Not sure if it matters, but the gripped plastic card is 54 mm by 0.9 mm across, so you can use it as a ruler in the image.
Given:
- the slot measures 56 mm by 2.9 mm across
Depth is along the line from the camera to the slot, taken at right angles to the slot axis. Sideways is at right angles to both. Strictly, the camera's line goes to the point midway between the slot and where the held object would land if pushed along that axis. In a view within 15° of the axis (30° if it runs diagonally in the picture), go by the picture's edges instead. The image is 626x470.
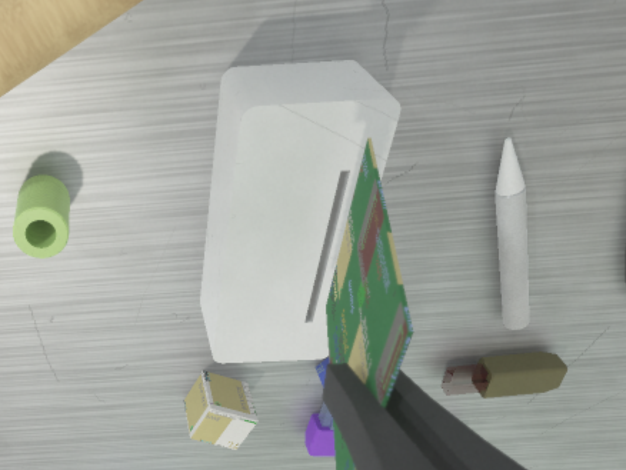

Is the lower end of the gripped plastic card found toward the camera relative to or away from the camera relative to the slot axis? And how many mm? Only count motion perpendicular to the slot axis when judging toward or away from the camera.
14.1 mm toward

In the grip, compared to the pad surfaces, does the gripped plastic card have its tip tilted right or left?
right

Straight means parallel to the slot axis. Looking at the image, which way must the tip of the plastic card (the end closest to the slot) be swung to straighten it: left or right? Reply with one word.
left

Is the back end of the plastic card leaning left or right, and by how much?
Left, 11°

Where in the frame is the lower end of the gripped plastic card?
x=346, y=230

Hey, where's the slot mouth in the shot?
x=325, y=253

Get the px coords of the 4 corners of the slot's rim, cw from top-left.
x=340, y=170, x=350, y=170, x=312, y=322, x=304, y=322

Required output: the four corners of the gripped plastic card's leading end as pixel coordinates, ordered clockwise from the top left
x=366, y=142, x=369, y=143, x=329, y=302, x=326, y=302

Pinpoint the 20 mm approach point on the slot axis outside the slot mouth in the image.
x=343, y=287

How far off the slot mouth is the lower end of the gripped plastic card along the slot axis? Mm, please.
14.6 mm

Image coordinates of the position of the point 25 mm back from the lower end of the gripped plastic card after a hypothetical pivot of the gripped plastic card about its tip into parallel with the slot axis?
x=374, y=276

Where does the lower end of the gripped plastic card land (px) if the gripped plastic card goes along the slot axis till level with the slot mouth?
x=332, y=207

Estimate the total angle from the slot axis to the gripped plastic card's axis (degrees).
13
